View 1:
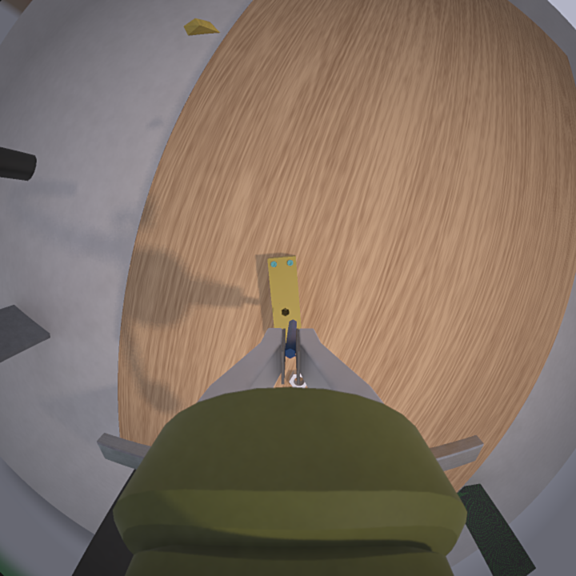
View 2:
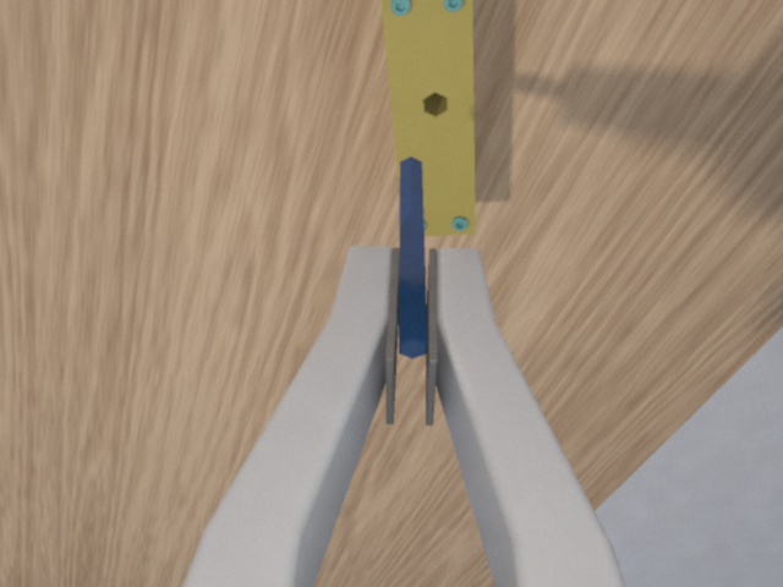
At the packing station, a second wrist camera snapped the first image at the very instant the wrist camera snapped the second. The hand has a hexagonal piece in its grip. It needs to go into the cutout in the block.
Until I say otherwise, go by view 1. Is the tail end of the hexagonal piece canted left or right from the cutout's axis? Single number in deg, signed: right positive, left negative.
-2
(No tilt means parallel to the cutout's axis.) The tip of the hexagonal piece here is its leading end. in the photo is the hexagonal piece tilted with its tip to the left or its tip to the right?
right
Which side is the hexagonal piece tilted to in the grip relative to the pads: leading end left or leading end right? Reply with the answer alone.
Right
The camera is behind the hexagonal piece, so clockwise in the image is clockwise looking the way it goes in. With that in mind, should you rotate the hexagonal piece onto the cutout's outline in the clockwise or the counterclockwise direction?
Rotate it in the counterclockwise direction.
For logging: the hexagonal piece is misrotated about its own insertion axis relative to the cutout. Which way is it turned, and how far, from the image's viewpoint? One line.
clockwise 5 degrees
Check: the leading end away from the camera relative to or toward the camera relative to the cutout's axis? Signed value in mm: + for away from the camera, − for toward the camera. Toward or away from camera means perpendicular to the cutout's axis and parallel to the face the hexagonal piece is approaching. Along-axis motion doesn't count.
-0.7
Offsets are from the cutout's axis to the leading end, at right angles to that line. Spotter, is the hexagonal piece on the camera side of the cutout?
Yes
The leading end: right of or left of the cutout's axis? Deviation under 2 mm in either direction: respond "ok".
Right
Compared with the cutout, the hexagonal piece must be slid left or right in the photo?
Left
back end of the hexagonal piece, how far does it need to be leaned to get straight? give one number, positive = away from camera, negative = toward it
+3°
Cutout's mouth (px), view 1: (285, 312)
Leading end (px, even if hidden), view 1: (292, 323)
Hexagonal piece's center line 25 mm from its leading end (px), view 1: (292, 332)
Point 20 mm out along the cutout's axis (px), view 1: (284, 318)
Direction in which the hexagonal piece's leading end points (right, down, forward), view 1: [0.02, -0.11, 0.99]
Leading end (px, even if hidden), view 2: (410, 166)
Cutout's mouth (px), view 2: (435, 105)
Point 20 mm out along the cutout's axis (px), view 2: (436, 137)
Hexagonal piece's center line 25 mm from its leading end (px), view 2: (411, 223)
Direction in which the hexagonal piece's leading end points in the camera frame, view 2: [0.01, -0.71, 0.70]
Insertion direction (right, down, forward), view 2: [0.04, -0.67, 0.74]
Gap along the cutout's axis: 35.1 mm
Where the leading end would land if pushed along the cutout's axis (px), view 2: (413, 106)
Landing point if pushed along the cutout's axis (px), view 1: (292, 311)
